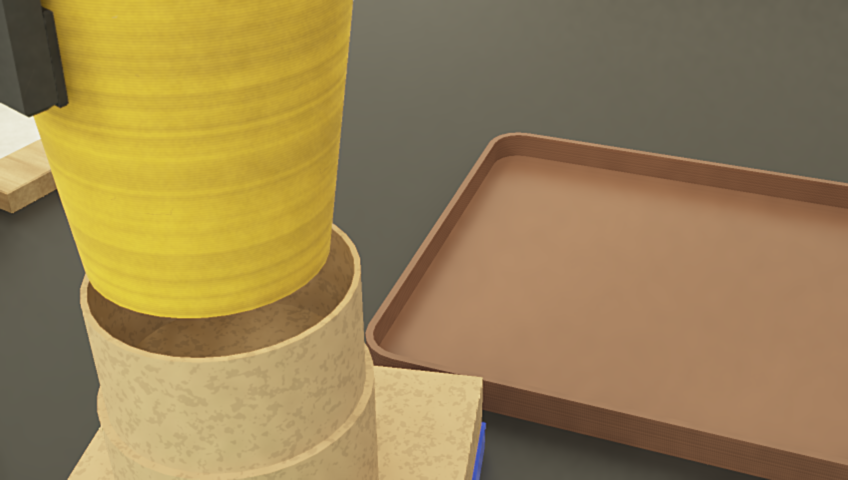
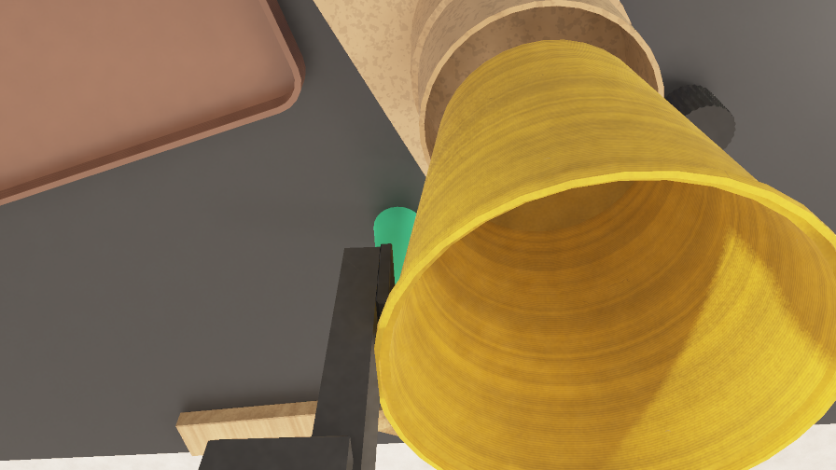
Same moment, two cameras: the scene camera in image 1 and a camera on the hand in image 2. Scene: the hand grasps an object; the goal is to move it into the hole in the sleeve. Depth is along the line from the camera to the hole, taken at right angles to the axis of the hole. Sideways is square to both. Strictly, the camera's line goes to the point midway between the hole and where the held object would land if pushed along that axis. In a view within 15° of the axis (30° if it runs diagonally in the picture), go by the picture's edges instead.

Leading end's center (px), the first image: (209, 247)
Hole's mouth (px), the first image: (223, 273)
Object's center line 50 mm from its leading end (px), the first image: (186, 35)
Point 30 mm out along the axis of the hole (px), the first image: (206, 156)
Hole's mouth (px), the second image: (540, 124)
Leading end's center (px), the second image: (544, 145)
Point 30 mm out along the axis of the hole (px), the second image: (562, 184)
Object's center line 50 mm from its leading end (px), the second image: (578, 269)
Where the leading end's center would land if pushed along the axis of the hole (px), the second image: (540, 134)
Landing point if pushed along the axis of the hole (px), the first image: (213, 269)
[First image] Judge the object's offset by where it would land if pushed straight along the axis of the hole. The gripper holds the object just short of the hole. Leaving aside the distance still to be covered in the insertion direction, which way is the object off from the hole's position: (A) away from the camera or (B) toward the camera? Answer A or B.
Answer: A
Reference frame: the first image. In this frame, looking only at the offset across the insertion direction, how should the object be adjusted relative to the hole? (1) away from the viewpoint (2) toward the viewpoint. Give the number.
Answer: 2
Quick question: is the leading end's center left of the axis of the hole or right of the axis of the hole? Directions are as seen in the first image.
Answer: Left
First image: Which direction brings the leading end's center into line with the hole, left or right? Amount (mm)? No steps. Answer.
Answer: Right, 2 mm
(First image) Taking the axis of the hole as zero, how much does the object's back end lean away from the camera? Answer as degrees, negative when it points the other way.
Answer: 1
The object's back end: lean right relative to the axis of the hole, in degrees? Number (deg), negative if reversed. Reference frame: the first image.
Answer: 2
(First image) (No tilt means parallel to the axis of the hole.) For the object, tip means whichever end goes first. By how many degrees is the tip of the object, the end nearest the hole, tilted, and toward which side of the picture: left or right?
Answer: 2° to the left
